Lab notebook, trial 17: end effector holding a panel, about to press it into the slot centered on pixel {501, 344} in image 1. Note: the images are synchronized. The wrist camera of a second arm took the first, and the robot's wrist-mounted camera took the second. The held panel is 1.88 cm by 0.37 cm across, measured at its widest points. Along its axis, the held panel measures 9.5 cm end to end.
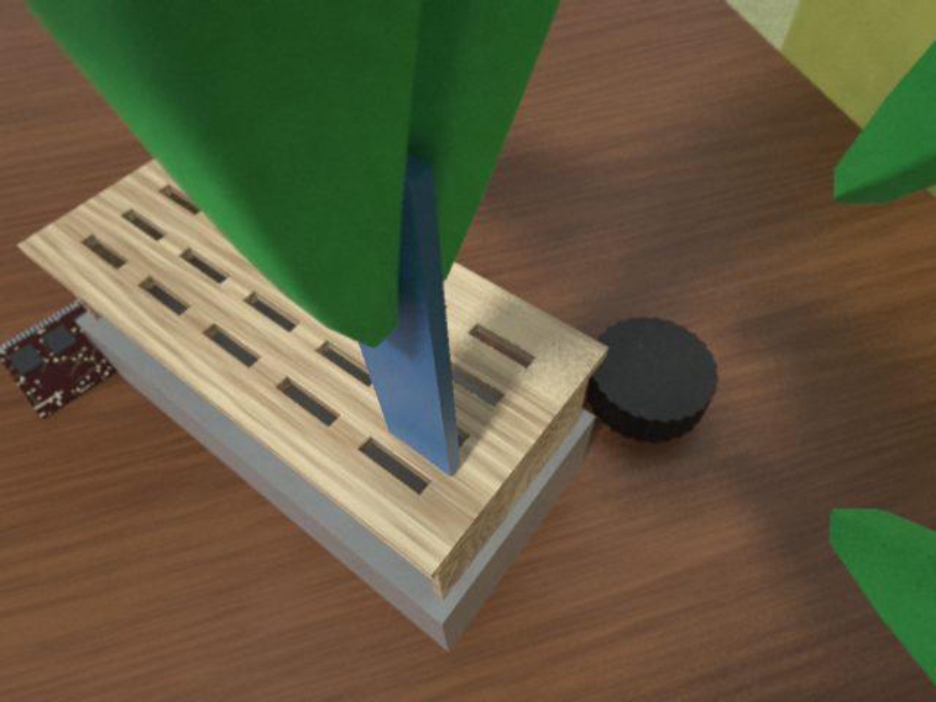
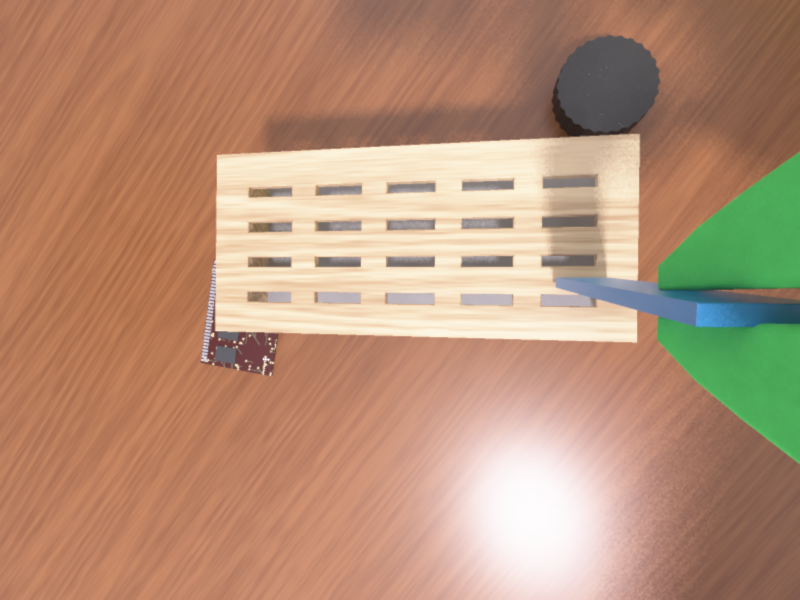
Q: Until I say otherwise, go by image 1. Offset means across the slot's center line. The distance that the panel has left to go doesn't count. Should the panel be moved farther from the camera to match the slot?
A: Yes

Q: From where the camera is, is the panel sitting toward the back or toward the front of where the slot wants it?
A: front

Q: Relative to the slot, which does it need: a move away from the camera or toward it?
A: away

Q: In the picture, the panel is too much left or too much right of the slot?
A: Too much left

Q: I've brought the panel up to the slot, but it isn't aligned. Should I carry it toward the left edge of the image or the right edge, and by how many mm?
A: The right edge, 20.8 mm

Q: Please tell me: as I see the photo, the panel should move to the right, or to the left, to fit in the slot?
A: To the right

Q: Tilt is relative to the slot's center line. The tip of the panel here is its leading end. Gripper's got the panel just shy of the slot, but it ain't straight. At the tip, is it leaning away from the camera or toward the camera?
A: Away

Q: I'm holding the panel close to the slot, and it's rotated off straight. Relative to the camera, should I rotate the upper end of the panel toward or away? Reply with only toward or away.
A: away

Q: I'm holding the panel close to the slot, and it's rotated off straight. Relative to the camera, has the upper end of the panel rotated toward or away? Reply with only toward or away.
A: toward
